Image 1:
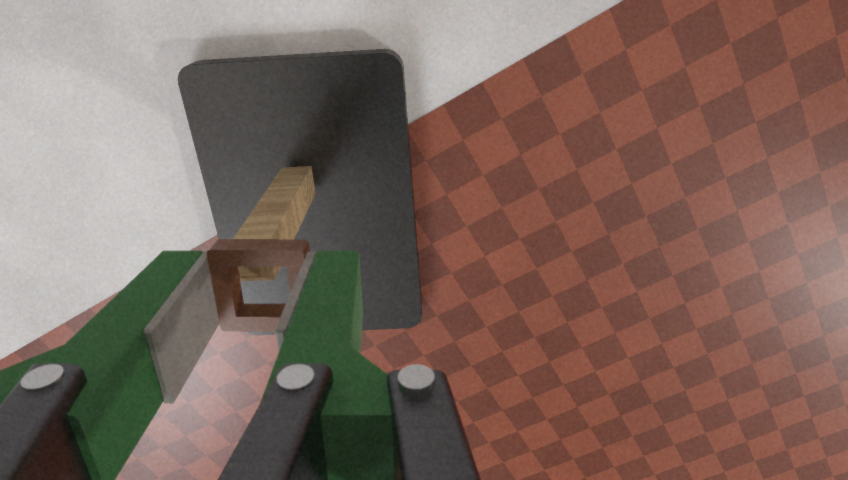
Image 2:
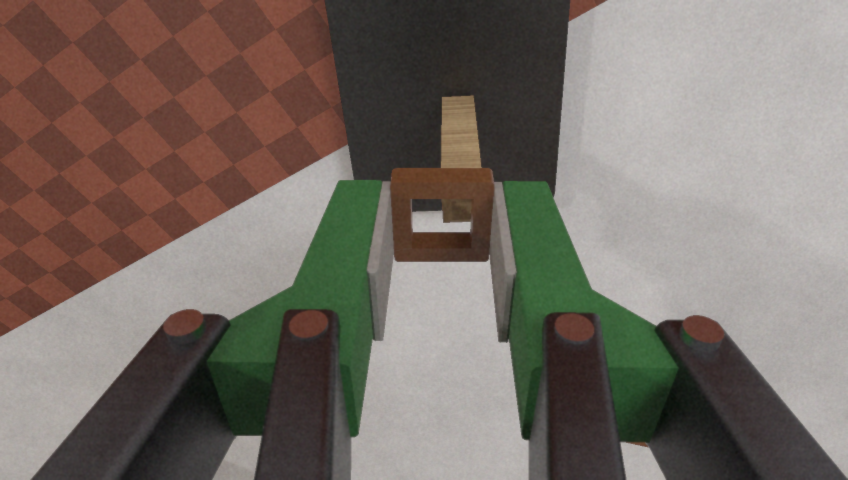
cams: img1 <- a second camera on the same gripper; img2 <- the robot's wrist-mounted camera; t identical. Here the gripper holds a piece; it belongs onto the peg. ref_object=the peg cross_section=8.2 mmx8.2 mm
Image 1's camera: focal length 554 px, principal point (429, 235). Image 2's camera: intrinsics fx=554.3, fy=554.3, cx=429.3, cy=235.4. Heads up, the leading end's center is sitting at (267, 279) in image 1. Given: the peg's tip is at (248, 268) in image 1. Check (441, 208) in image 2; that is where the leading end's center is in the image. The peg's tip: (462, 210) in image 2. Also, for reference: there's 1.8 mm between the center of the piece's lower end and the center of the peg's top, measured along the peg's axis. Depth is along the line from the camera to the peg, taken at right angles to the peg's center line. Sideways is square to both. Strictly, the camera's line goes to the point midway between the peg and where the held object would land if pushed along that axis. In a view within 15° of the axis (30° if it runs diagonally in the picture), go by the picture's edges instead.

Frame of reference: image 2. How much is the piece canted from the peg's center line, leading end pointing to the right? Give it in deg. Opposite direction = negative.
-1
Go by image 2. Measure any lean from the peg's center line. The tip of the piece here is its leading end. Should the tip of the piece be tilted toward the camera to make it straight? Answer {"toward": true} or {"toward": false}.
{"toward": false}
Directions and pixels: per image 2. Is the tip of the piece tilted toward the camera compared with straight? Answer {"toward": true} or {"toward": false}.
{"toward": true}
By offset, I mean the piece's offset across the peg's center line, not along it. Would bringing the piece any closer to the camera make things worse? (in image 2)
Yes
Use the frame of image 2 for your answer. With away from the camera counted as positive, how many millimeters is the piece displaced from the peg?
-2 mm
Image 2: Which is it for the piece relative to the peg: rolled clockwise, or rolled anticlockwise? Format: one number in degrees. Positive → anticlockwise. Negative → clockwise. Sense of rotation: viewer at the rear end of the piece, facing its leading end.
-3
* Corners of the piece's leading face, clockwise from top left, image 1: (215, 238), (309, 238), (317, 318), (229, 317)
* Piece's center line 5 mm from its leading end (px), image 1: (260, 292)
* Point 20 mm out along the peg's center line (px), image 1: (214, 328)
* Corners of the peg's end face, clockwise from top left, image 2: (451, 201), (473, 200), (474, 219), (452, 220)
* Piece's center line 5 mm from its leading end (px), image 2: (441, 224)
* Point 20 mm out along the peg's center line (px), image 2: (466, 276)
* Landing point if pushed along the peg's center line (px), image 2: (441, 203)
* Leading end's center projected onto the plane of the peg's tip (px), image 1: (270, 275)
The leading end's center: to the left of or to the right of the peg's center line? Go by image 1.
Right
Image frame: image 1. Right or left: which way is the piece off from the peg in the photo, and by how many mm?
Right, 4 mm
